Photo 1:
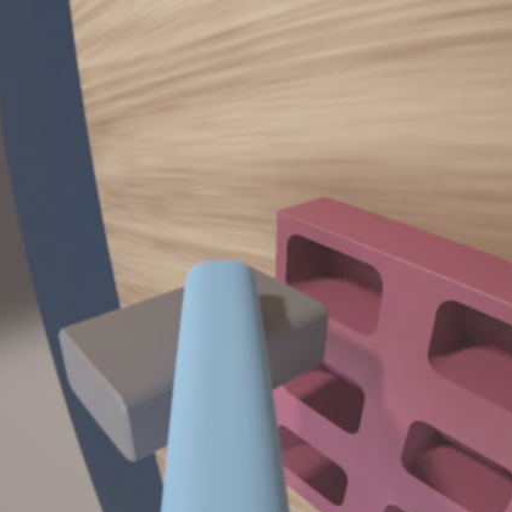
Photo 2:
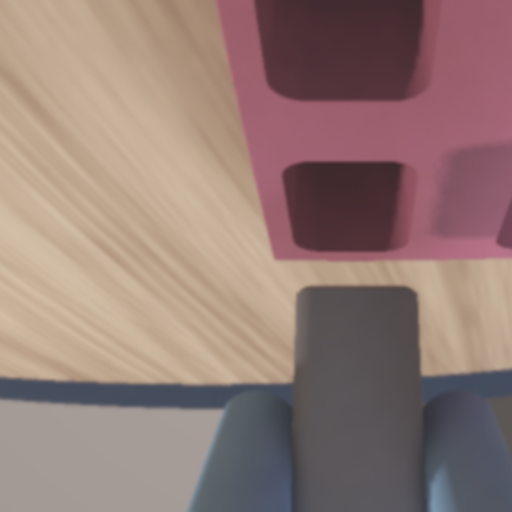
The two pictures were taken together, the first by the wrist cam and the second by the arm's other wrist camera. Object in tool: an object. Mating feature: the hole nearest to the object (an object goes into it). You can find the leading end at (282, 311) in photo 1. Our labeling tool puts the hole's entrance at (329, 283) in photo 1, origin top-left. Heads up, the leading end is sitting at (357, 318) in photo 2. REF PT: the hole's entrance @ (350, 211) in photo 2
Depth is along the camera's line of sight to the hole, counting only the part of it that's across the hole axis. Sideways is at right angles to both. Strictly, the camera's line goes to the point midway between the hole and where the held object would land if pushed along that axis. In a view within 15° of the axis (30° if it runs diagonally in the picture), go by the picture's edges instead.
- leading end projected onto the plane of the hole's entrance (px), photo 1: (332, 288)
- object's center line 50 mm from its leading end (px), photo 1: (130, 377)
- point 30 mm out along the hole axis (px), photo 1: (259, 315)
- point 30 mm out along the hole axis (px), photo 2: (350, 362)
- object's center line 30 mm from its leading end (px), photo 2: (358, 482)
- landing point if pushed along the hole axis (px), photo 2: (356, 209)
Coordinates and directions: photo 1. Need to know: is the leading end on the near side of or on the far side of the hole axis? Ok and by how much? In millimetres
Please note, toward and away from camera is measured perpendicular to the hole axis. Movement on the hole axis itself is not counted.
near side, 0.2 mm
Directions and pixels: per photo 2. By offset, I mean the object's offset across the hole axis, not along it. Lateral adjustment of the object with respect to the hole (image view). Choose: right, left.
Left
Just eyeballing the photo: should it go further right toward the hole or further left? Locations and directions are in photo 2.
It should go further left.
